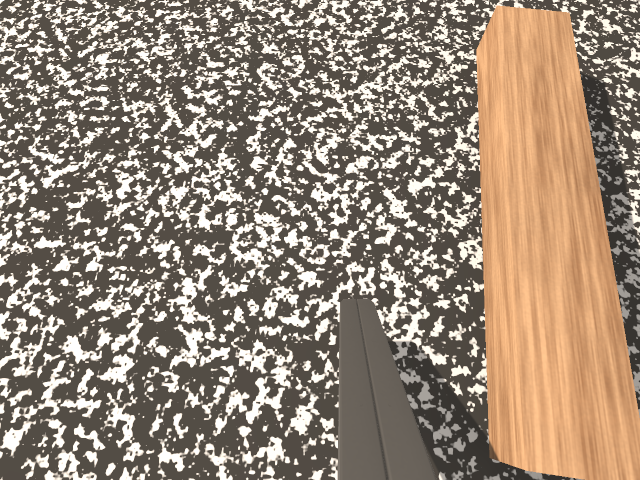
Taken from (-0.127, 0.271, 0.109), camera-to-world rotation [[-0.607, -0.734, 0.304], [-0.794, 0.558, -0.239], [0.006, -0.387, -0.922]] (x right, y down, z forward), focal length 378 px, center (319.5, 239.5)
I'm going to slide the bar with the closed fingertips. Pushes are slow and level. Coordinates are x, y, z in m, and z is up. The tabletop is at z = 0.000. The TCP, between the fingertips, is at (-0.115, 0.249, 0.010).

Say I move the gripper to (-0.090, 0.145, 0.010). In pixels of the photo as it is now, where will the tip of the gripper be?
(543, 70)

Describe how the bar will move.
It slides, and turns clockwise by about 15° (seen from above).
